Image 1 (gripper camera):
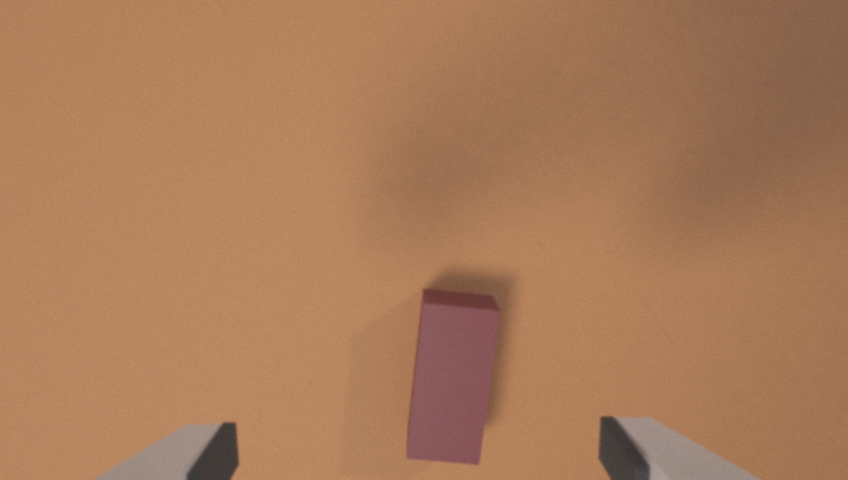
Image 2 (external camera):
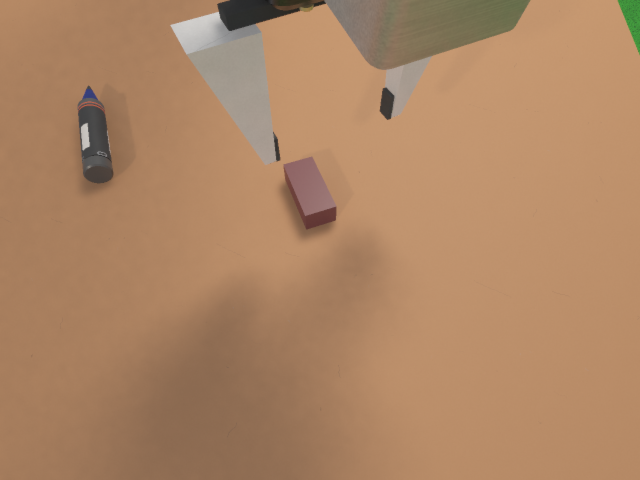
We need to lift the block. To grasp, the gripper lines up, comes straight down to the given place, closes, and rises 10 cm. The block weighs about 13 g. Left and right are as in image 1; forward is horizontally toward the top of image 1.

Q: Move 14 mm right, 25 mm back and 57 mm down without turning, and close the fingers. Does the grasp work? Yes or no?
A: Yes

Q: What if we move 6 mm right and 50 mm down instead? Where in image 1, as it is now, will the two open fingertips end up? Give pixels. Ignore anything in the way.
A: [321, 340] and [555, 337]

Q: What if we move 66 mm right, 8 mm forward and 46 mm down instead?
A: [550, 315] and [790, 312]

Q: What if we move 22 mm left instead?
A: [112, 443] and [474, 437]

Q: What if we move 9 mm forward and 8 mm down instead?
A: [250, 376] and [586, 371]
